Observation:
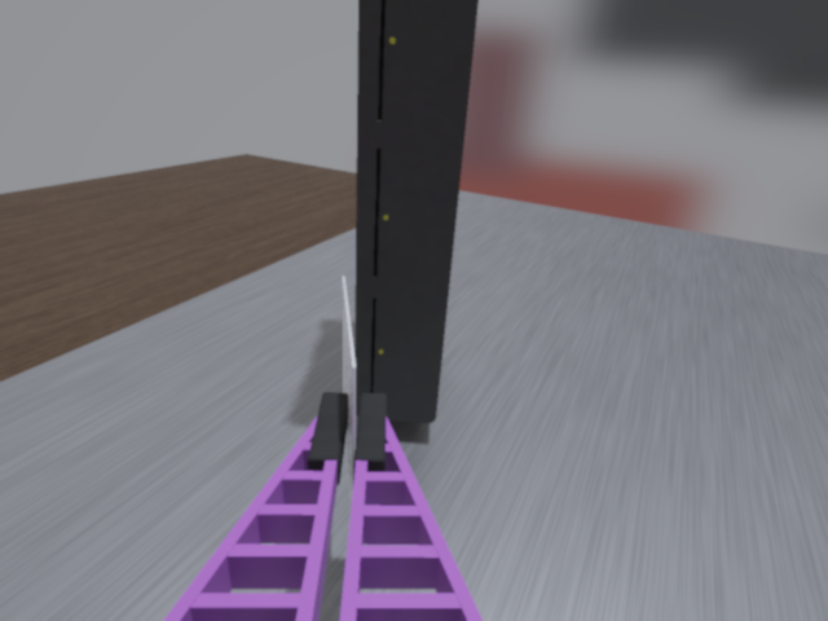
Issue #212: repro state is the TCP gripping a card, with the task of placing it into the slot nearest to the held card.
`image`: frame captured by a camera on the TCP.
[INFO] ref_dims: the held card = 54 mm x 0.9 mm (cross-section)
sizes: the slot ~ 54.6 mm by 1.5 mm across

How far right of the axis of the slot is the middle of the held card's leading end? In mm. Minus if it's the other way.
-14.6
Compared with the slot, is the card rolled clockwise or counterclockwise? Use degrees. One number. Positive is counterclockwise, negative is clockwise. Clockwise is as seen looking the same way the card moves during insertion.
1
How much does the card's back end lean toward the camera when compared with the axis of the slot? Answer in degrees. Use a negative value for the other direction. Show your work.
Tip at (343, 335)
50 mm back along its center line: (348, 391)
If it were straight, that would be at (319, 405)
The difference has a component of 18.4 px toward the camera
At about 2.33 px/mm, that's 18.4 / 2.33 = 7.9 mm
Its back end leans asin(7.9 / 50) = 9° that way, so its tip points away from the camera
So: 9
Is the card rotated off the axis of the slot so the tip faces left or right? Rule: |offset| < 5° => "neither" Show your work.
Tip at (343, 335)
50 mm back along its center line: (348, 391)
If it were straight, that would be at (319, 405)
The difference has a component of 24.2 px right
At about 2.9 px/mm, that's 24.2 / 2.9 = 8.3 mm
Its back end leans asin(8.3 / 50) = 10° that way, so its tip points left
So: left
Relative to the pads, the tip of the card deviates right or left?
left
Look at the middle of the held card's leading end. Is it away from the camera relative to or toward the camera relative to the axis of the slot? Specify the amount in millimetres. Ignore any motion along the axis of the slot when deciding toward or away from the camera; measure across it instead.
toward, 11.4 mm
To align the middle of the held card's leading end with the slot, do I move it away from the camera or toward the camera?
away
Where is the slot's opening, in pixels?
(372, 350)
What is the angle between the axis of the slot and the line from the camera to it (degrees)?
32°
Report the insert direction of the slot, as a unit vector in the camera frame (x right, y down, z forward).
[0.04, -0.44, 0.90]
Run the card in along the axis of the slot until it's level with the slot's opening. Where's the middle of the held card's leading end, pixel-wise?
(348, 322)
